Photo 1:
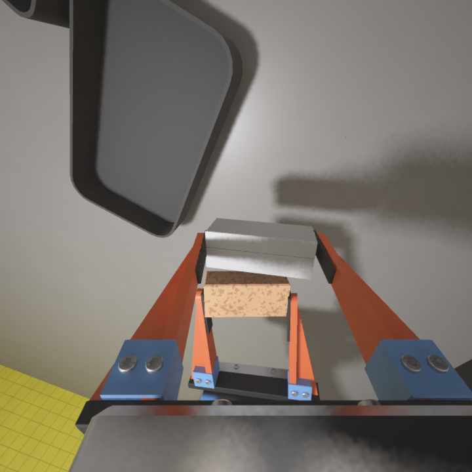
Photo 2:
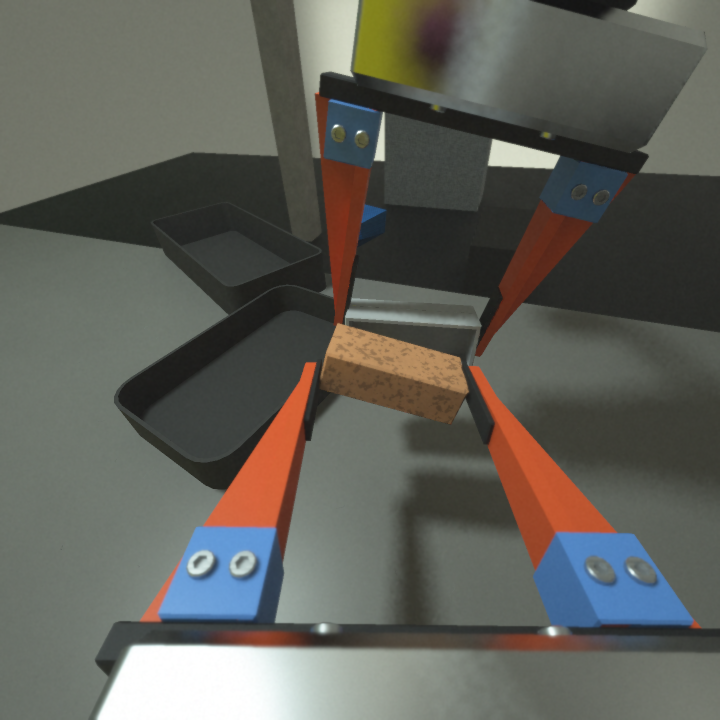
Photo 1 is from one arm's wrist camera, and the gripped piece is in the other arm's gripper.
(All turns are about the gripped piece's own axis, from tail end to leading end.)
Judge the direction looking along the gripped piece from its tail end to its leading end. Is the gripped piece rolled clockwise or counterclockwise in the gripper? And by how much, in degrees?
13° clockwise
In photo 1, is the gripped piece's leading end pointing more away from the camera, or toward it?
toward
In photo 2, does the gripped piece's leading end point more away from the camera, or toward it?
away
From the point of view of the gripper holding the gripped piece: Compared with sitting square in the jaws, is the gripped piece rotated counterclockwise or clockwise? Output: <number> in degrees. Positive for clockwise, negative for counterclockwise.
13
